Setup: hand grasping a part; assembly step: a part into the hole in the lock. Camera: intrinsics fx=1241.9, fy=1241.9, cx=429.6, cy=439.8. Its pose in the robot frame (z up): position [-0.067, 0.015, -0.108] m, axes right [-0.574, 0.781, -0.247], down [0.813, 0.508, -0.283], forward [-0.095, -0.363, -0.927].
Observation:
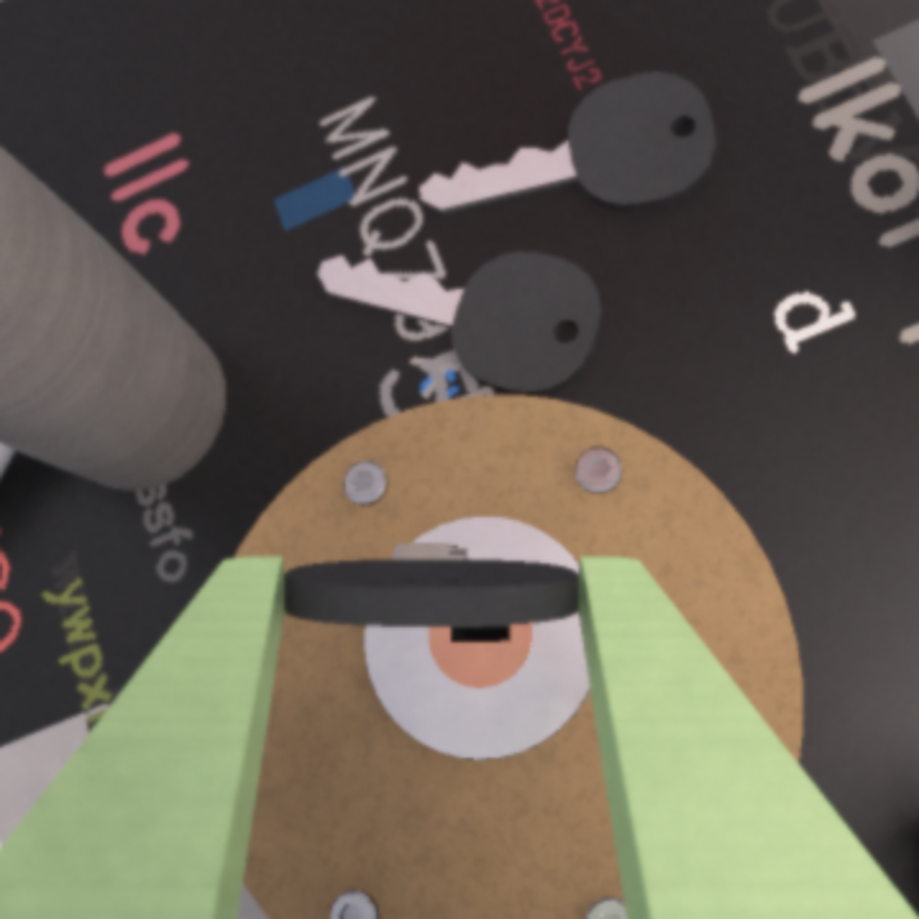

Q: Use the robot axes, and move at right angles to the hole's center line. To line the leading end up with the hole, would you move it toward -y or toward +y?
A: +y
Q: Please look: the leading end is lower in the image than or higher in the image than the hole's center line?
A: Higher
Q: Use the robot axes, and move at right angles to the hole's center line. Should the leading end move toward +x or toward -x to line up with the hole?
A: +x
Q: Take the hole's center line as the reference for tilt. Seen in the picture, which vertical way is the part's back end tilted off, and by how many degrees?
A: Down, 17°
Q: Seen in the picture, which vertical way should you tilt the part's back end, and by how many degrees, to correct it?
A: Up, 17°
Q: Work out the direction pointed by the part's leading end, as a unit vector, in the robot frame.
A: [-0.09, -0.36, -0.93]
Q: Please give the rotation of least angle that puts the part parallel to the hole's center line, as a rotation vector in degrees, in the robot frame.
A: [21, -5, 0]
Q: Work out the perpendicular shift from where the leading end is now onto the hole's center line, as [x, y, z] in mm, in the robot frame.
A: [4.6, 3.8, 0.0]
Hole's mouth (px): x=480, y=634
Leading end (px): x=430, y=550
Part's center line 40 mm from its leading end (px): x=431, y=592
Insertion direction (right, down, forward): [0.25, 0.28, 0.93]
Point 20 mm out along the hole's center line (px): x=442, y=609
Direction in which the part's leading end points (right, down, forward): [0.00, 0.01, 1.00]
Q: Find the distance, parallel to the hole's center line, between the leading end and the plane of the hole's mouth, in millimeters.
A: Unclear from nearly end-on: roughly 10 to 27 mm. A look from the side would settle it.
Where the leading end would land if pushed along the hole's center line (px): x=477, y=588
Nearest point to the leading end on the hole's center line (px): x=433, y=604
